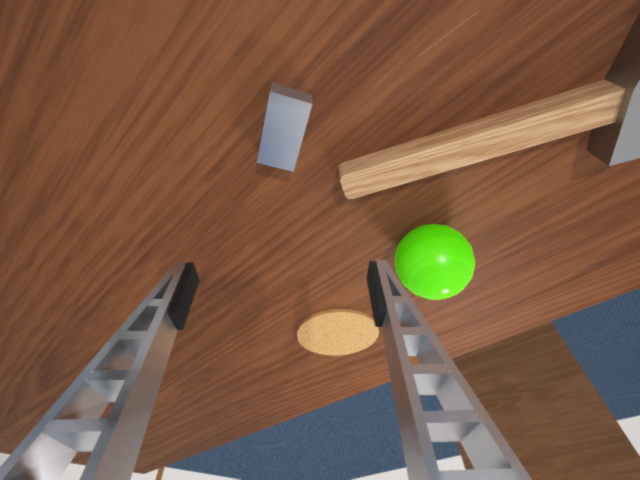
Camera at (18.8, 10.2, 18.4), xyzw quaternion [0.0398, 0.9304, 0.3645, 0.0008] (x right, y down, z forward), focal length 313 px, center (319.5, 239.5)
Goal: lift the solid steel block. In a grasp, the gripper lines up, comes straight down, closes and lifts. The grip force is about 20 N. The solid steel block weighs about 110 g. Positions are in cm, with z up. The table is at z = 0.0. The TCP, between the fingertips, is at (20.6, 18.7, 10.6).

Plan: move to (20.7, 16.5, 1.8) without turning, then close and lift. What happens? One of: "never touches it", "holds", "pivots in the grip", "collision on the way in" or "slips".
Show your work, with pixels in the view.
Open fingertips: (224, 116) and (343, 117)
Their height above the table: 1.8 cm
Way in: clear.
Between the pads: nothing. They close 0.3 cm short of it.
Answer: never touches it
